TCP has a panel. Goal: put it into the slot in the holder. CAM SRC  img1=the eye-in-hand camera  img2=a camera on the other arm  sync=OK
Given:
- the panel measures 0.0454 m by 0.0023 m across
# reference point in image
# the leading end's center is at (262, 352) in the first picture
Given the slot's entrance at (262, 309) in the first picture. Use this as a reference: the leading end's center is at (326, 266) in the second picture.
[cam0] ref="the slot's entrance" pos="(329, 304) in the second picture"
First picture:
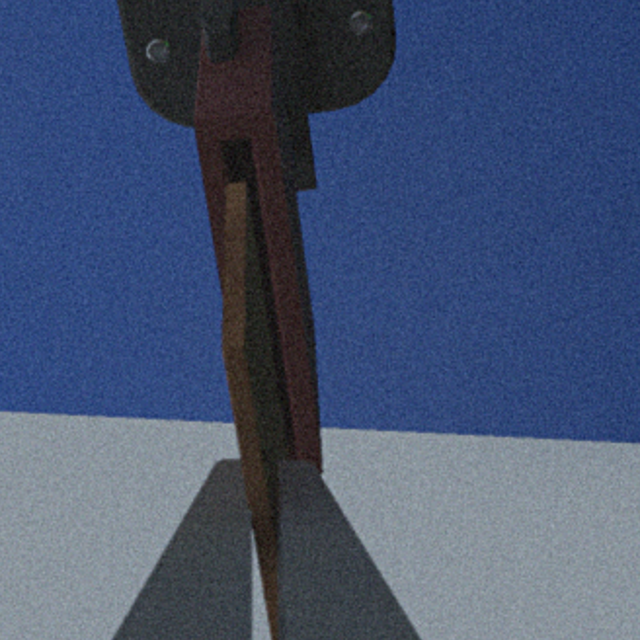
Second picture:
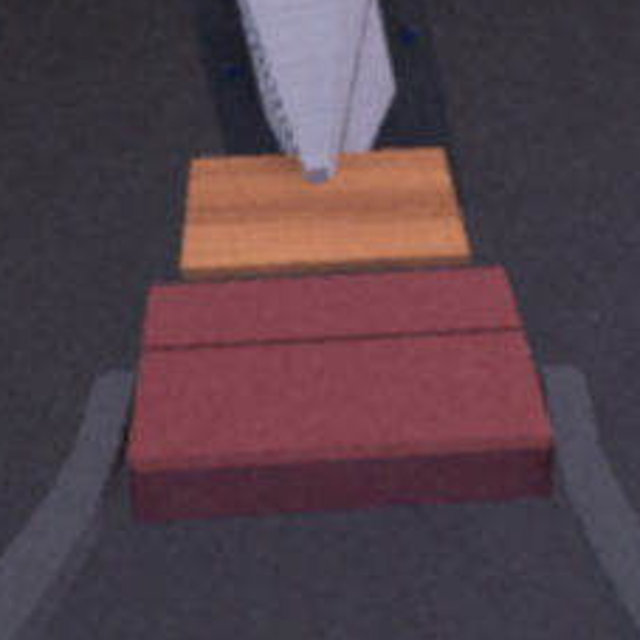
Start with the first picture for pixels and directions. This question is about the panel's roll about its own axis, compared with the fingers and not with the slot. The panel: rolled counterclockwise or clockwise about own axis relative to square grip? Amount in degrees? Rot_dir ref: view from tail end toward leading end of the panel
Counterclockwise, 10 degrees
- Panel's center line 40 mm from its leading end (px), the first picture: (264, 537)
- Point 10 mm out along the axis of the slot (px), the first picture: (262, 346)
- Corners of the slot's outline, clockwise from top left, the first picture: (222, 142), (250, 138), (298, 458), (272, 461)
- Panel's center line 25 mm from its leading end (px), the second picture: (320, 195)
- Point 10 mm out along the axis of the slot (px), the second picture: (326, 271)
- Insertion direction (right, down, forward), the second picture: [0.08, 0.40, -0.91]
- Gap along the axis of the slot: 12 mm
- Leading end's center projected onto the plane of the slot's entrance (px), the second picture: (329, 304)
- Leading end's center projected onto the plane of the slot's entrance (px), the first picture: (262, 309)
